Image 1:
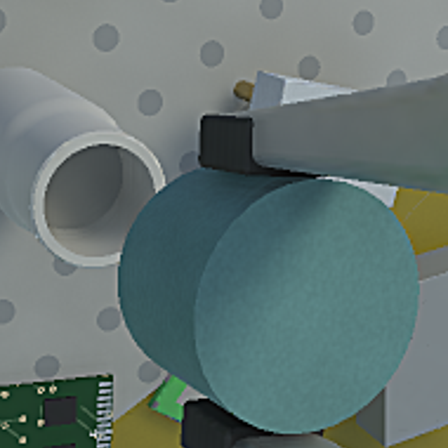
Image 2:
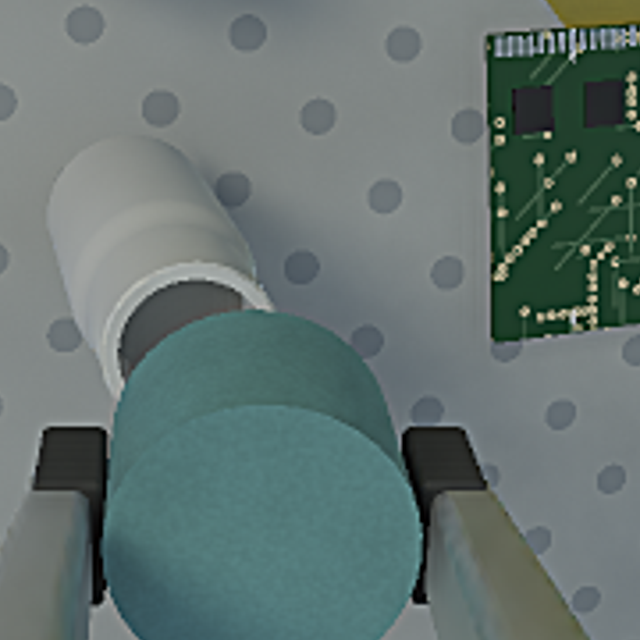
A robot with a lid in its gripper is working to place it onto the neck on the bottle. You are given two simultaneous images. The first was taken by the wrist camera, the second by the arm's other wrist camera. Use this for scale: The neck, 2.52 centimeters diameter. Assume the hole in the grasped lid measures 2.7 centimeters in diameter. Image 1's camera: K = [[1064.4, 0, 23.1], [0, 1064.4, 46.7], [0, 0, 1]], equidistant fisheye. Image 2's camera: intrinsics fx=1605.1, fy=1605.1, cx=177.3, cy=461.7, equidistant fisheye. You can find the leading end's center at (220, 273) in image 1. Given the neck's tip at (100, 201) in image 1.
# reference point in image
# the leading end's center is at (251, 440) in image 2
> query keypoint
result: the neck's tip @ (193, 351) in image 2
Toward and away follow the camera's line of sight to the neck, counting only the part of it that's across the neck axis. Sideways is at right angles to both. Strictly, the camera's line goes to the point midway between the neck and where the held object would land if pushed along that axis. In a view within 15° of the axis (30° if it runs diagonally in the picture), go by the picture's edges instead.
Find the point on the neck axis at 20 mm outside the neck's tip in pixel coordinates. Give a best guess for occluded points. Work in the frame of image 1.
(139, 234)
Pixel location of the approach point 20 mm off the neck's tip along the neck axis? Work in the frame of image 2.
(219, 408)
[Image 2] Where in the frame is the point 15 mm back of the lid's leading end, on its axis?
(257, 500)
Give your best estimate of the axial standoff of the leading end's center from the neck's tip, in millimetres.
40.5
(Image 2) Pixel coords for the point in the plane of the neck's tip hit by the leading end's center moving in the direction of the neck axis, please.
(191, 317)
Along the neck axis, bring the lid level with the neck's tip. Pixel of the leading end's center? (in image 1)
(126, 200)
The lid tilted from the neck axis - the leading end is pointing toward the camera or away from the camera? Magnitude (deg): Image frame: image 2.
3.8 degrees away
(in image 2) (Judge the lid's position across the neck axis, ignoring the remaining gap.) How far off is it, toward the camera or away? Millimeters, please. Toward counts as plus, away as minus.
+4.6 mm
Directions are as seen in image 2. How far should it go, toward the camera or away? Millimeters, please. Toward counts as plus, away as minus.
-4.6 mm
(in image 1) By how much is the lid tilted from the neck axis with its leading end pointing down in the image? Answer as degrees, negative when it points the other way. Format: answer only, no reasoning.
9.0
